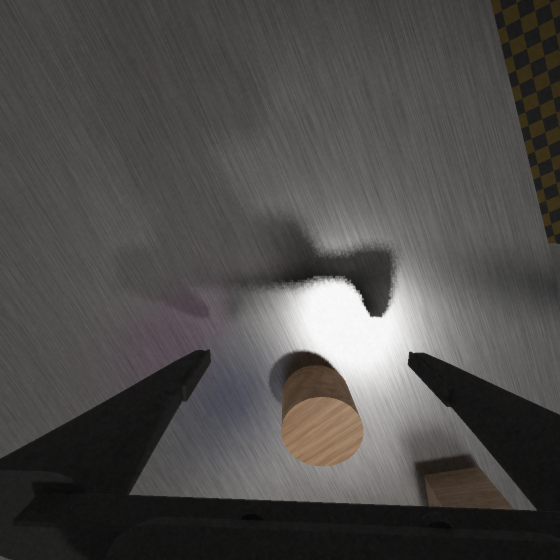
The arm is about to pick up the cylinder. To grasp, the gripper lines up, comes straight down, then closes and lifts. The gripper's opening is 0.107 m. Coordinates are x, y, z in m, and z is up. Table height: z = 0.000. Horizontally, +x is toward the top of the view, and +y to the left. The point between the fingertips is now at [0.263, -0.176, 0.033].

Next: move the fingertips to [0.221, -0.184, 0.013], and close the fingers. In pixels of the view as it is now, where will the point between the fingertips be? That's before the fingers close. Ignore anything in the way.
[315, 397]

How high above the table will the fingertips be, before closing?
0.013 m

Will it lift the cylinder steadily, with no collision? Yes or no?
Yes
